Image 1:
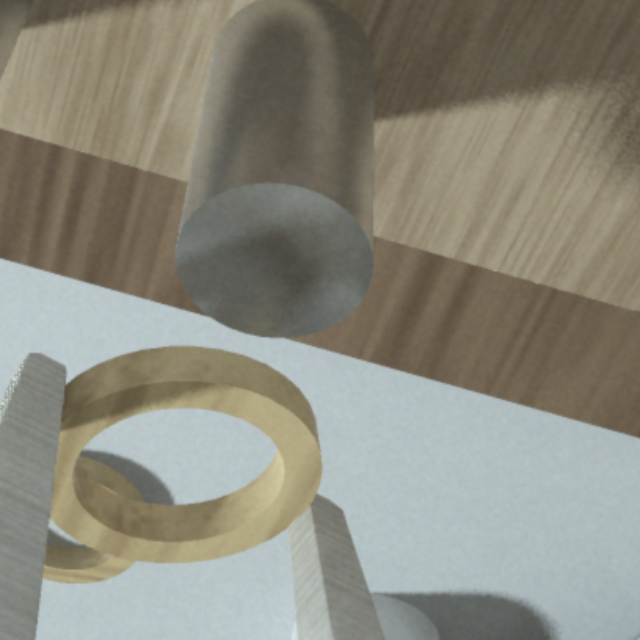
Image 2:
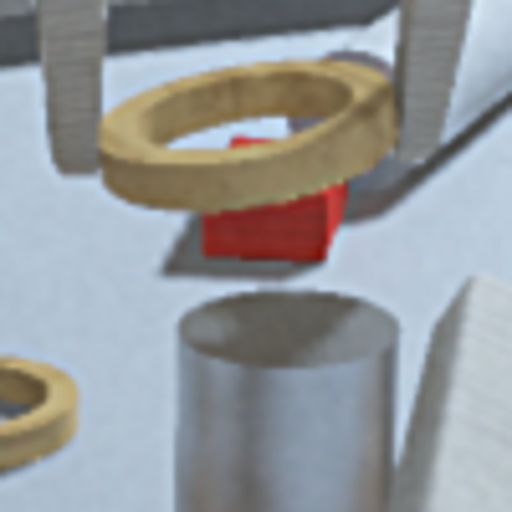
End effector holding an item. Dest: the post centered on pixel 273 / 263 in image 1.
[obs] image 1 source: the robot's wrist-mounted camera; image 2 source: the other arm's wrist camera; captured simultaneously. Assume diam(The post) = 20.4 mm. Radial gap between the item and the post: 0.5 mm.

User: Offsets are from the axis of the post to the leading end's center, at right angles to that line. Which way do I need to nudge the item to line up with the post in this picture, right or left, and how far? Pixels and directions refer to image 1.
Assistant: Right, 8 mm
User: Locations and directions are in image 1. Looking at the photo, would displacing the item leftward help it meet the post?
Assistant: No
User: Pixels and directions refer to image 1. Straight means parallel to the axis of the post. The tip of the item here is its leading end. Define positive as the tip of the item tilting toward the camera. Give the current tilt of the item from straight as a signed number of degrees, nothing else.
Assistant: 4
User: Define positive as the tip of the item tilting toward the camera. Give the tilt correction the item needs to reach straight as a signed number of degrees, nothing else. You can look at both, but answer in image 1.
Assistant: -4
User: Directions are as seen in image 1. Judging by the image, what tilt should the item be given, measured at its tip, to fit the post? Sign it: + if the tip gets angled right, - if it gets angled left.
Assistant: 9°
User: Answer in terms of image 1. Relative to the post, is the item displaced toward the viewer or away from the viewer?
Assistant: Away from the viewer
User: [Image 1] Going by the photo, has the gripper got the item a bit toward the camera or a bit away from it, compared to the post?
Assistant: A bit away from the camera, 16 mm.
